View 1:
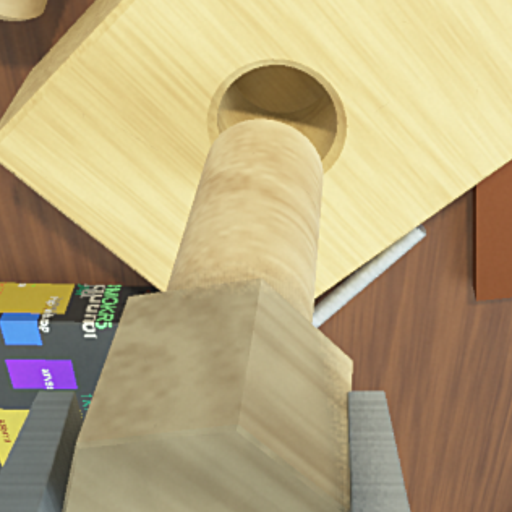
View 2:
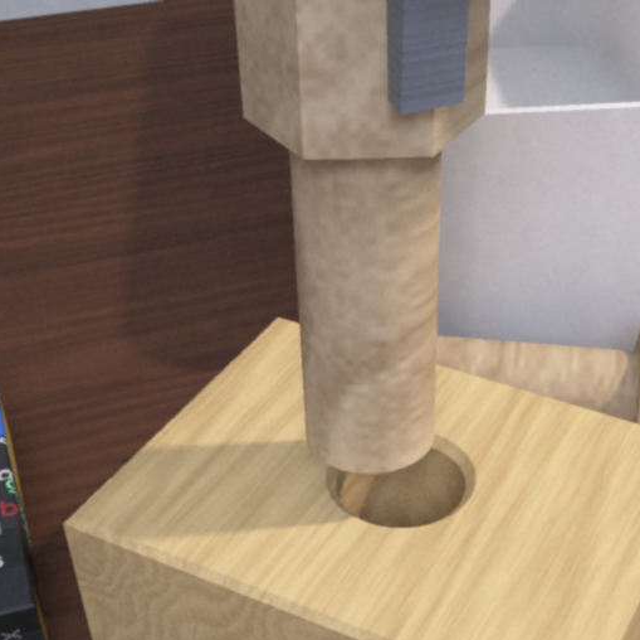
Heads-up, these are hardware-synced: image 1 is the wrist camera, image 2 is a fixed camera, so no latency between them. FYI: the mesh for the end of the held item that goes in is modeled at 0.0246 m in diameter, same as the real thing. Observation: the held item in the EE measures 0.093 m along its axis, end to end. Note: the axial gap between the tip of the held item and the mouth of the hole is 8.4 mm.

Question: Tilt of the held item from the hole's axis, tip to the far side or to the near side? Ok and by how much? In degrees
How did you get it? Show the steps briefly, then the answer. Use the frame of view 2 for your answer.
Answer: If it were straight, the held item would be seen about 50° from end-on
It's seen about 53° from end-on
Its tail end leans 53 - 50 = 3° to the far side, so its tip points to the near side
Answer: Near side, 3°
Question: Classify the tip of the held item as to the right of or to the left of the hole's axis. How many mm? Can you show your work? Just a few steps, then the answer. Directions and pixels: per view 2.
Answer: Tip at (370,442), hole at (400,476)
Gap along the axis ≈ 8.4 mm
Pushed straight in, it lands at (371,475)
Its miss has a component of 29.8 px left
Scale that way ≈ 5.07 px/mm
Offset = 29.8 / 5.07 = 5.9 mm
Answer: Left, 5.9 mm
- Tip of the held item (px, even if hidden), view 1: (265,170)
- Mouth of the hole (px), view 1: (277,128)
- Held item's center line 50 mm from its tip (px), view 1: (237,317)
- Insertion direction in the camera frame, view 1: [-0.01, -0.68, 0.74]
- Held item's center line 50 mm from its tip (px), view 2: (366,200)
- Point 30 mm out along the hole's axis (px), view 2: (401,350)
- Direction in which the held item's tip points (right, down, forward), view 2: [0.00, 0.78, 0.62]
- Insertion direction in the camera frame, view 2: [0.00, 0.75, 0.66]
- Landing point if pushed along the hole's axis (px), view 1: (266,151)
